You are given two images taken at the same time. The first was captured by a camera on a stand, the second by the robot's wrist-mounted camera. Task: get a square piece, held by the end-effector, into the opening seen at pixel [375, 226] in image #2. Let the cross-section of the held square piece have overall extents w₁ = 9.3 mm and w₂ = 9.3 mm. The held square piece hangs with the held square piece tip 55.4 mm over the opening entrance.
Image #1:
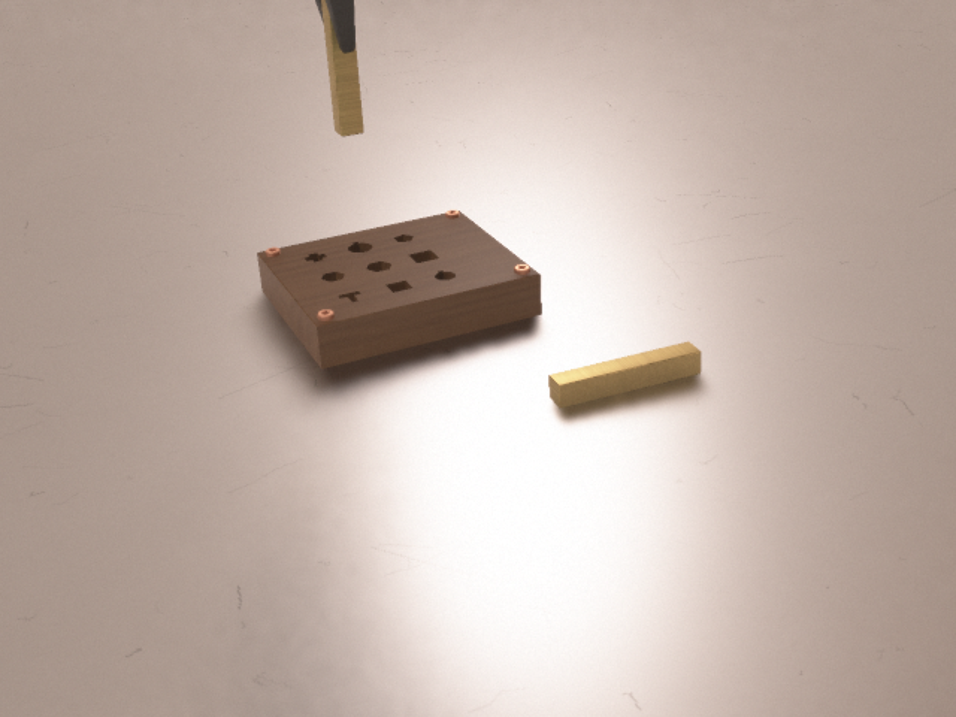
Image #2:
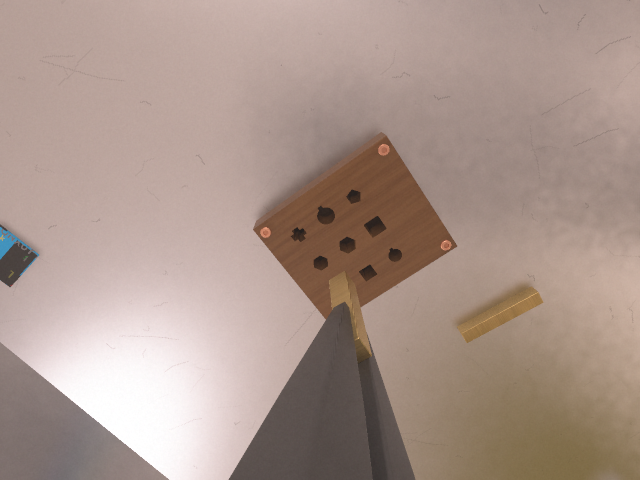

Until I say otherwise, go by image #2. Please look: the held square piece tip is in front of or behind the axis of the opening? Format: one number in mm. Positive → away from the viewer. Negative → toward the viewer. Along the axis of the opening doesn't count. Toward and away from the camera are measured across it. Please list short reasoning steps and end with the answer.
Image #2: tip at (341, 282), opening at (375, 226)
Image #1: tip at (349, 131), opening at (423, 256)
Let g be the gap along the axis, d the offset away from image #2's camera, and s the offset to the right in image #2
s ≈ -25.2 mm
In image #2 it looks 17.1 mm out along the axis: 0.34 g + 0.93 d + 0.14 s = 17.1
In image #1 it looks 49.6 mm out along the axis: 0.92 g - 0.39 d + 0.02 s = 49.6
Solving: g = 55.3 mm, d = 2.0 mm
Answer: 2.0
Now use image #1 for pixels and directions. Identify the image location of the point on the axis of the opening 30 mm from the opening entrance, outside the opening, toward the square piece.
(418, 186)
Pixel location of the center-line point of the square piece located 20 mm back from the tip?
(344, 80)
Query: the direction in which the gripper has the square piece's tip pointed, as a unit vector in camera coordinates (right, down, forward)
[0.05, 0.88, 0.48]
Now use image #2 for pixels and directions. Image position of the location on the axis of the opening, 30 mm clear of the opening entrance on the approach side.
(383, 244)
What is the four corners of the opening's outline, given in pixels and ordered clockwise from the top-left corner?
(363, 225), (377, 215), (386, 228), (372, 238)
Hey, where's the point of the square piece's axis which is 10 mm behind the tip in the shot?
(343, 292)
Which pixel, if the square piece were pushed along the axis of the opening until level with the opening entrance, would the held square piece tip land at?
(334, 242)
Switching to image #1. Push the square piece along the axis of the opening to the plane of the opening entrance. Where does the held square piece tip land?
(362, 264)
